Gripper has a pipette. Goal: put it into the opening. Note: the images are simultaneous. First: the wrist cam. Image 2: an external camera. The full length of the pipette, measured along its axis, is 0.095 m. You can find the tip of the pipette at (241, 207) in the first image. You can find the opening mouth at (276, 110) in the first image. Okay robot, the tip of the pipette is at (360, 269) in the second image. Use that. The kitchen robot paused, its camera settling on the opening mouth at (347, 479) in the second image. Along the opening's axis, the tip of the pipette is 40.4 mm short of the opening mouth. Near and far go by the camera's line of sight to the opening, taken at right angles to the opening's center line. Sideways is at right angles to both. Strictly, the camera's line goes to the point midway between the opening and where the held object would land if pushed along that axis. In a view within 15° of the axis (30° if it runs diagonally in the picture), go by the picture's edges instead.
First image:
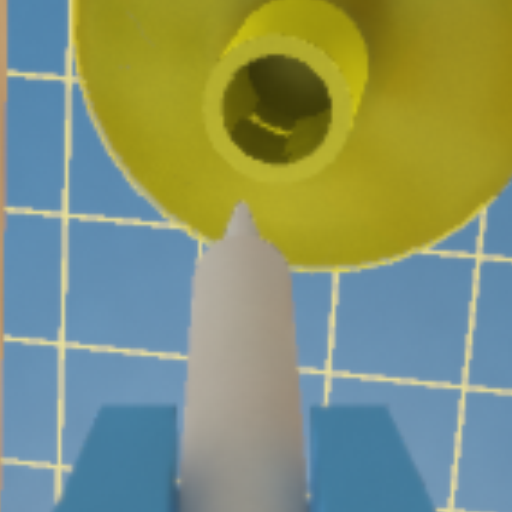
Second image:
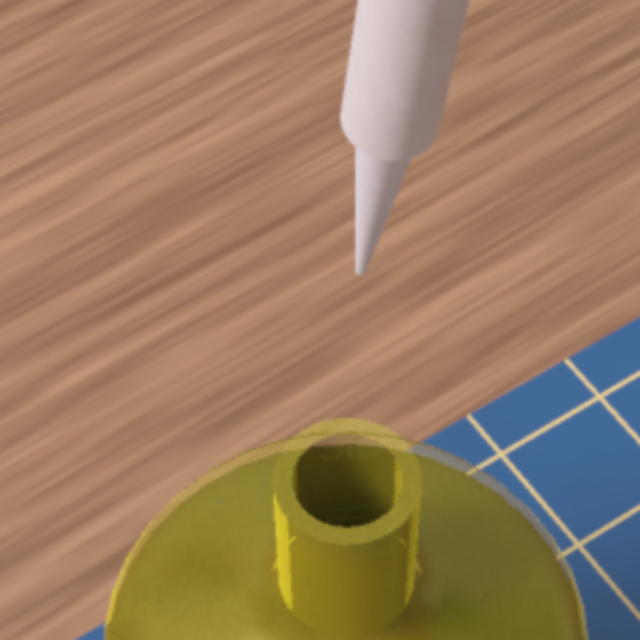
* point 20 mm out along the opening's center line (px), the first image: (254, 155)
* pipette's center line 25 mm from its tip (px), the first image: (242, 287)
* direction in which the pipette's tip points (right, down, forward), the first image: [0.00, -0.37, 0.93]
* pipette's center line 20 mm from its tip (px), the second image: (385, 144)
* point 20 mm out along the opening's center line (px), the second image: (347, 382)
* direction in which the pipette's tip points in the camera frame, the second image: [-0.11, 0.44, 0.89]
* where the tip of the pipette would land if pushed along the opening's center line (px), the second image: (357, 486)
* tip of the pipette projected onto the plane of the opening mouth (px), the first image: (289, 107)
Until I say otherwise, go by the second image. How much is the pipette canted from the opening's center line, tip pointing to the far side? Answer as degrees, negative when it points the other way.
+6
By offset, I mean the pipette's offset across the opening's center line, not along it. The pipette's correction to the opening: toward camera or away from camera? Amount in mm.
Away from camera, 0.9 mm.
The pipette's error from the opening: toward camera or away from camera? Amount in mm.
Toward camera, 0.9 mm.
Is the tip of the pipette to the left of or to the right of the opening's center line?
right
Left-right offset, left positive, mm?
-1.2 mm
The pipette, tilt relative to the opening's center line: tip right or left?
left
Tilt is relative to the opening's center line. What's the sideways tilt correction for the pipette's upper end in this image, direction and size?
Left, 6°
